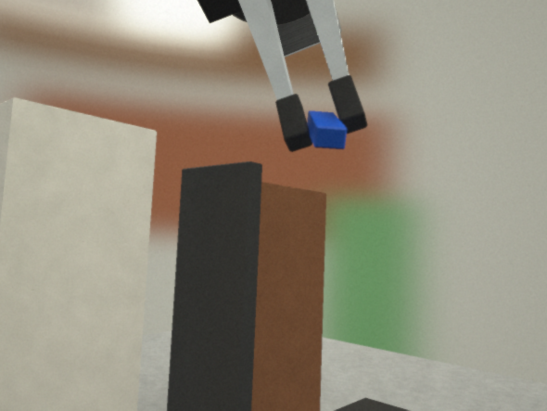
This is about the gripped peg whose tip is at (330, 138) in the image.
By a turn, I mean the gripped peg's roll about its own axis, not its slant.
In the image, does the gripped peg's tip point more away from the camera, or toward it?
toward
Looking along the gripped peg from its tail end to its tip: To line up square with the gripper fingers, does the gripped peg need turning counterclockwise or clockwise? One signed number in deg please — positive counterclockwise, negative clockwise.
-24
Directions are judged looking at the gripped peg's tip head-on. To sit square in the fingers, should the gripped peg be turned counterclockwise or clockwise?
counterclockwise
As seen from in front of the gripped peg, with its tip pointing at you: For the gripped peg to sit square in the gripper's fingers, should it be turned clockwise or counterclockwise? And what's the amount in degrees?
24 degrees counterclockwise
